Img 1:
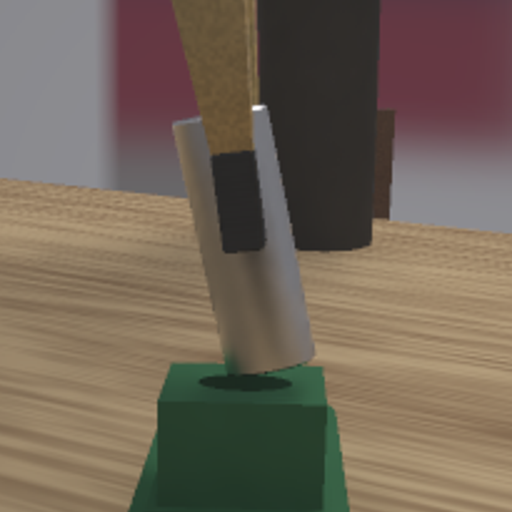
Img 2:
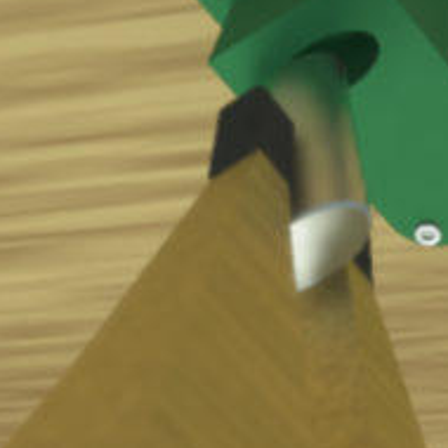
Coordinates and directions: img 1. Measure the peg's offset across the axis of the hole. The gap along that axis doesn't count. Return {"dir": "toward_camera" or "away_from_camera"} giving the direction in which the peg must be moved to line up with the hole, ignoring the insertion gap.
{"dir": "away_from_camera"}
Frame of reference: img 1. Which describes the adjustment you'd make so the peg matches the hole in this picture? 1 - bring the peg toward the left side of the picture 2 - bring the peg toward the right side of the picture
1
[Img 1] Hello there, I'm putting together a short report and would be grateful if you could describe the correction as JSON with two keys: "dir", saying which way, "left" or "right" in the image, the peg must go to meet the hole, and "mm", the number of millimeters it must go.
{"dir": "left", "mm": 5.0}
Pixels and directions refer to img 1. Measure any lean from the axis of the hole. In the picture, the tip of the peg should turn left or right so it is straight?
left
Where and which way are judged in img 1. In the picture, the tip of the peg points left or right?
right
